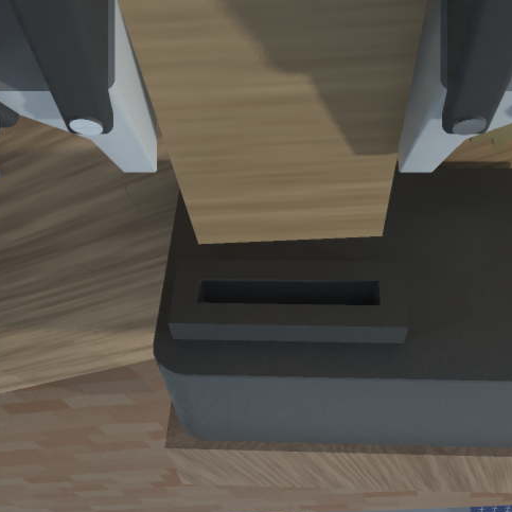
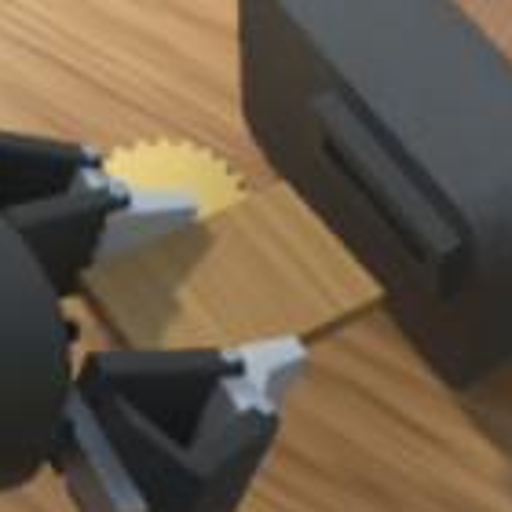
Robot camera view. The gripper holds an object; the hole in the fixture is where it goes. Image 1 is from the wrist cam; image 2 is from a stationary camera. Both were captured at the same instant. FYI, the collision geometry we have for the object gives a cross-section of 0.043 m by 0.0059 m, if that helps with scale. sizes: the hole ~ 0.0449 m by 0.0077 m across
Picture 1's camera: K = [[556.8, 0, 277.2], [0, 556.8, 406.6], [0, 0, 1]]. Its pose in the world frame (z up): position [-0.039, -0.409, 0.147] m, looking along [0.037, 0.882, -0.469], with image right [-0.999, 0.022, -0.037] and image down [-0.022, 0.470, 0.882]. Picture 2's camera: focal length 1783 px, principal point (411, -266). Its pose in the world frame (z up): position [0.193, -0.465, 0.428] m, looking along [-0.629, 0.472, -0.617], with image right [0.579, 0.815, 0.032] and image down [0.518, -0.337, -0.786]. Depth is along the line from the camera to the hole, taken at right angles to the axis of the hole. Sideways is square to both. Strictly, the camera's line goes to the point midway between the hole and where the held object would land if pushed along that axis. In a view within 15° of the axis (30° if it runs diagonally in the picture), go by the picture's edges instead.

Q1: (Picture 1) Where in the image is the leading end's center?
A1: (289, 230)

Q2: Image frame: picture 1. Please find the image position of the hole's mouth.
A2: (288, 291)

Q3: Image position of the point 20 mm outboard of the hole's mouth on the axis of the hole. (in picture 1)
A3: (288, 231)

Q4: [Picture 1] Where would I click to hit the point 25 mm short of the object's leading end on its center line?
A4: (283, 150)

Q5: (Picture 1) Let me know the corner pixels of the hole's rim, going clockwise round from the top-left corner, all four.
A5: (200, 278), (378, 281), (380, 305), (197, 302)

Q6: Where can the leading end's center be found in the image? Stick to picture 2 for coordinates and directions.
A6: (331, 243)

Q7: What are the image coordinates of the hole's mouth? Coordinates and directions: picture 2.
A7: (371, 199)

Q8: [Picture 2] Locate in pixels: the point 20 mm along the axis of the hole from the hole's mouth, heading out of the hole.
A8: (304, 237)

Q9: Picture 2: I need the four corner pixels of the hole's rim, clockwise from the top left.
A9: (322, 131), (423, 252), (422, 271), (322, 150)

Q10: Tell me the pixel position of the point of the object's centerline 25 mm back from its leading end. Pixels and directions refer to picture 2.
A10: (249, 282)

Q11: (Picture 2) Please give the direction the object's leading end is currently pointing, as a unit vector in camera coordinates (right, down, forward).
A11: [0.78, -0.22, 0.59]

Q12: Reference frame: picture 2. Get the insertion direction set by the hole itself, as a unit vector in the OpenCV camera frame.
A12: [0.81, -0.34, 0.47]

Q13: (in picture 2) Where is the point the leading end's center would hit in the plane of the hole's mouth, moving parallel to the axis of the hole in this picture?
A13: (370, 221)

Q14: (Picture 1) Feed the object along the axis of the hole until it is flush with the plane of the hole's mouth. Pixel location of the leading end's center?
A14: (289, 265)

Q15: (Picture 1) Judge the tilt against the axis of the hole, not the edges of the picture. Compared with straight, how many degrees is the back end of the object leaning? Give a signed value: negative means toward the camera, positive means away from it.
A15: -9.7°

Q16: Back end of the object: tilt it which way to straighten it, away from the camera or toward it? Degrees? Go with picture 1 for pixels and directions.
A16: Away from the camera, 9.7°

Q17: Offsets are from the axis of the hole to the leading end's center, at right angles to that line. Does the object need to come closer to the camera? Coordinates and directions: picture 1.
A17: Yes.

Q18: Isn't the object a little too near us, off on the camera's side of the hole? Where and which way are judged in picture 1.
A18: No

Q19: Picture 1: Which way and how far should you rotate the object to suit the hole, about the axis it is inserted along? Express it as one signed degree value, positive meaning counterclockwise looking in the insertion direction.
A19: -2.2°

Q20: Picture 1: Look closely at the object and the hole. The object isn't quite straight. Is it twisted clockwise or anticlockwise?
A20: anticlockwise

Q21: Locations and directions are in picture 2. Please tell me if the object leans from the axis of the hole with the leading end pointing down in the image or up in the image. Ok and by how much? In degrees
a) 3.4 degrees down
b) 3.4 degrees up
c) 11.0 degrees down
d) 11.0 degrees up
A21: a

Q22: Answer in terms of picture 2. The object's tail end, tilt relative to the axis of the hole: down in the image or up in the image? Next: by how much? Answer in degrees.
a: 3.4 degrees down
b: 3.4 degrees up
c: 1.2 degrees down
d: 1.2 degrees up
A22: b

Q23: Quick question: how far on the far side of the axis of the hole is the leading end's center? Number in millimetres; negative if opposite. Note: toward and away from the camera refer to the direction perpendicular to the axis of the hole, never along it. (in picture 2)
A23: +7.4

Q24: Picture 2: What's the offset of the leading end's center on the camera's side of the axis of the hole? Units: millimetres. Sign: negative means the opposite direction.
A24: -7.4

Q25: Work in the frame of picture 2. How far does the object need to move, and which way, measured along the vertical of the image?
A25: 4.5 mm toward the top

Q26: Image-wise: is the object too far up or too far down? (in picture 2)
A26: Too far down
